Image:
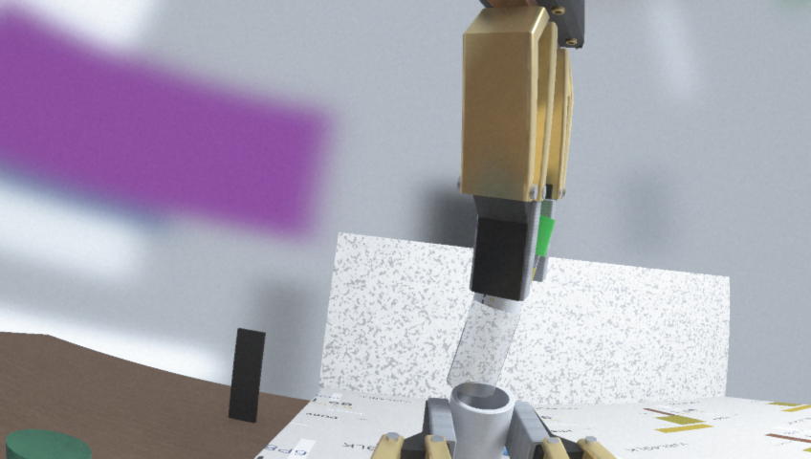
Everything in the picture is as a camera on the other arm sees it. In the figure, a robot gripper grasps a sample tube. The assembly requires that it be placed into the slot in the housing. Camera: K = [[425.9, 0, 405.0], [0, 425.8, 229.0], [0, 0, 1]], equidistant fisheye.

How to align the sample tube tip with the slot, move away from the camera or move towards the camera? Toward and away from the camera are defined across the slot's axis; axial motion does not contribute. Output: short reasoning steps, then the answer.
Tip at (469, 387), slot at (483, 396)
Gap along the axis ≈ 2.0 mm
Pushed straight in, it lands at (468, 391)
Its miss has a component of 2.1 px away from the camera
Scale that way ≈ 1.14 px/mm
Offset = 2.1 / 1.14 = 1.8 mm
Answer: Towards
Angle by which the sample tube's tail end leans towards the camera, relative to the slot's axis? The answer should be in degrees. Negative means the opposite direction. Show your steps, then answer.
Tip at (469, 387)
30 mm back along its center line: (492, 321)
If it were straight, that would be at (479, 321)
The difference has a component of 2.7 px away from the camera
At about 0.82 px/mm, that's 2.7 / 0.82 = 3.3 mm
Its tail end leans asin(3.3 / 30) = 6° that way, so its tip points towards the camera
Answer: -6
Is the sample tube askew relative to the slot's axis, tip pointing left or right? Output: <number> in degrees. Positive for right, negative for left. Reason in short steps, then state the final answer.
Tip at (469, 387)
30 mm back along its center line: (492, 321)
If it were straight, that would be at (479, 321)
The difference has a component of 12.7 px right
At about 2.51 px/mm, that's 12.7 / 2.51 = 5.1 mm
Its tail end leans asin(5.1 / 30) = 10° that way, so its tip points left
Answer: -10
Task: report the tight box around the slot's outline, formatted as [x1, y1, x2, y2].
[456, 383, 509, 409]
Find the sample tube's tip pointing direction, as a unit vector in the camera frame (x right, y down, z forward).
[-0.27, 0.96, 0.06]
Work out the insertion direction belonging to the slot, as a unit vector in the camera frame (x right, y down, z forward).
[-0.09, 0.99, 0.14]
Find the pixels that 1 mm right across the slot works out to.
2.4
